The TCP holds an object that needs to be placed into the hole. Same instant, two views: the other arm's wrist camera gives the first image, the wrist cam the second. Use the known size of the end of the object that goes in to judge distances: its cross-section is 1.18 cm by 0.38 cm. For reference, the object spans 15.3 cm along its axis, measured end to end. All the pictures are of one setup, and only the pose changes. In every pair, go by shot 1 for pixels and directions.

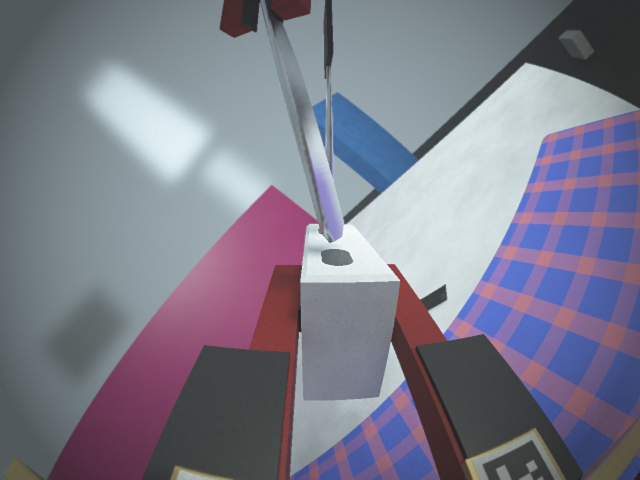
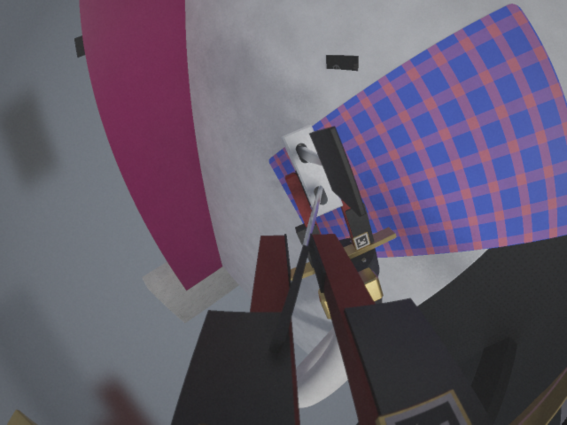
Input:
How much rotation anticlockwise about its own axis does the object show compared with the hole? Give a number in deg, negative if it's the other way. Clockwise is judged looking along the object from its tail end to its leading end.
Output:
-36
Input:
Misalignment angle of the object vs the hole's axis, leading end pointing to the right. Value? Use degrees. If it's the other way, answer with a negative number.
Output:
15
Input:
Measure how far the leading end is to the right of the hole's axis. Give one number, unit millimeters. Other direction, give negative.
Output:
-0.3
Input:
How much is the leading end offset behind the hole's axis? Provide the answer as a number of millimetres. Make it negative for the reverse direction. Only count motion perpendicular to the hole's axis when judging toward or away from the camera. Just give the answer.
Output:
5.5
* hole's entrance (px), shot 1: (336, 256)
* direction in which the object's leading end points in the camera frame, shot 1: [0.26, 0.95, 0.18]

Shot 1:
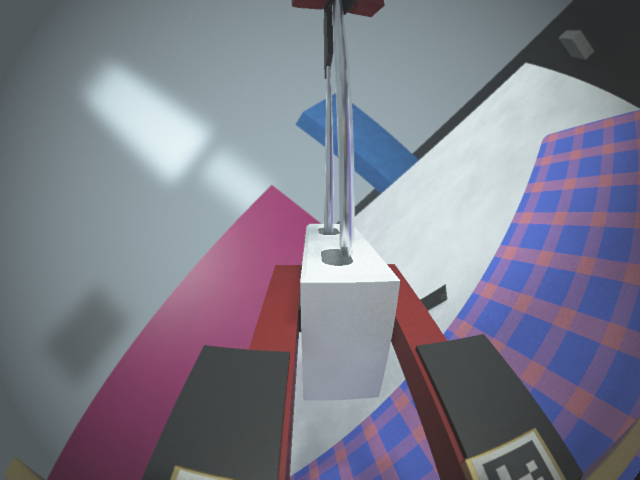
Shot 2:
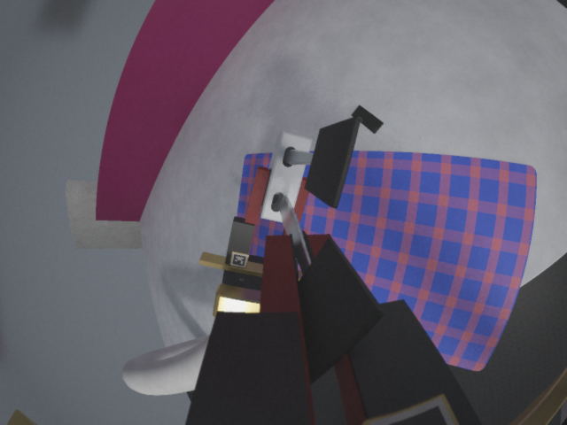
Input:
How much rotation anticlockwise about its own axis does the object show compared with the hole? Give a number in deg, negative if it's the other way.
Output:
-15
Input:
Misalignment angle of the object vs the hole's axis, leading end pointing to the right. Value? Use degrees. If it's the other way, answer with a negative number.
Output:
2
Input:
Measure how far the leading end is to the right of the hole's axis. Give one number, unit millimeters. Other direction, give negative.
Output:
3.5
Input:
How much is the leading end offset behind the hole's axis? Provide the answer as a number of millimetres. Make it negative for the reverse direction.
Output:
2.8
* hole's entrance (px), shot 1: (336, 256)
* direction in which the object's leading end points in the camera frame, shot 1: [0.03, 0.97, 0.25]

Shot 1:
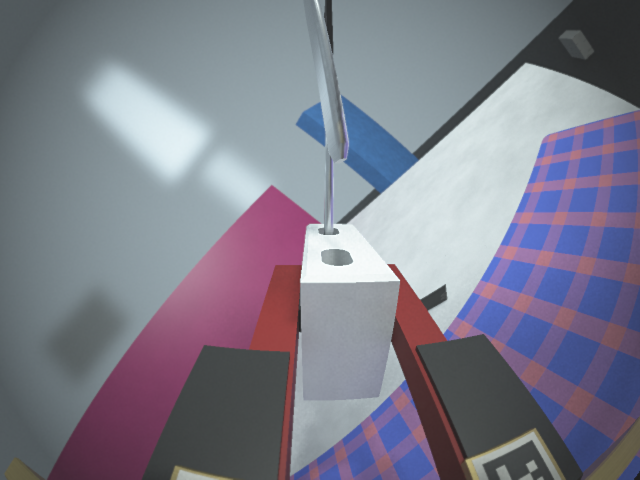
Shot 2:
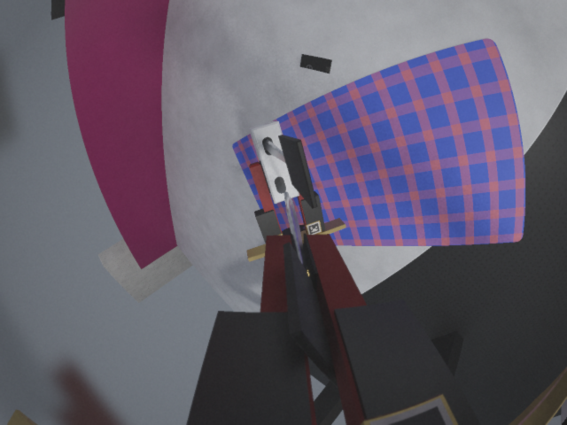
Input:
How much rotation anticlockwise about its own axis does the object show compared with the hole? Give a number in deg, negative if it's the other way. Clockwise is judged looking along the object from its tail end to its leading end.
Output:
11
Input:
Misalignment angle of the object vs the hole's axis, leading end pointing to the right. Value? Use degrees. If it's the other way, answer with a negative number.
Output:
8
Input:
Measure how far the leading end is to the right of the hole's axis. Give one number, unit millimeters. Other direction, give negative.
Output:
0.7
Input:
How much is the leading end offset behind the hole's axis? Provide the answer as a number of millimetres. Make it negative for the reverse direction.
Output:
-2.1
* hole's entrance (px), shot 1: (336, 256)
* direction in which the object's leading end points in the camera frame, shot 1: [0.13, 0.99, 0.10]

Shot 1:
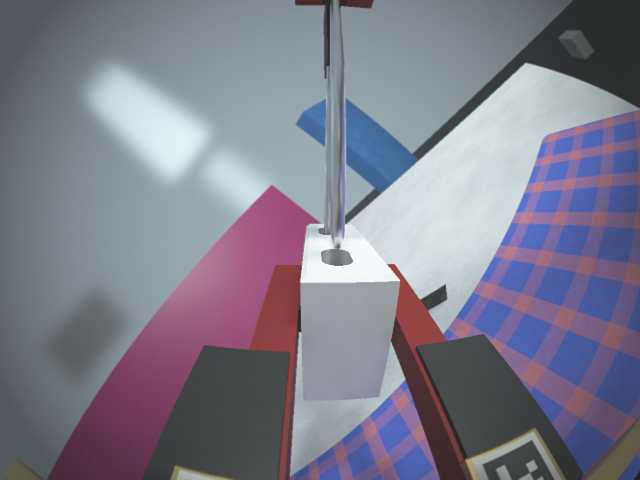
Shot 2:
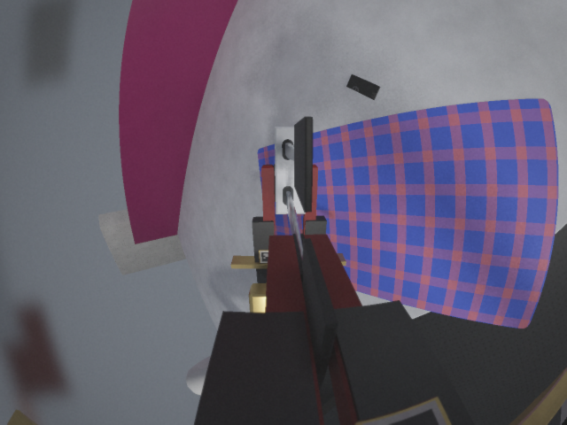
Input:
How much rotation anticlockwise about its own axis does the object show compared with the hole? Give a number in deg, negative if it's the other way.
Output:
0
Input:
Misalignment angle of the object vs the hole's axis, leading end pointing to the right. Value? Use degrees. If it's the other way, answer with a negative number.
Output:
0
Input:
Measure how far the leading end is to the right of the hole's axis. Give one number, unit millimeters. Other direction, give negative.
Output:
0.0
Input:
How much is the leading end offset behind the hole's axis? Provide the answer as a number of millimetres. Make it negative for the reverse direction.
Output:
0.0
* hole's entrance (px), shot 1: (336, 256)
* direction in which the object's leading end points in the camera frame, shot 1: [0.00, 0.98, 0.22]
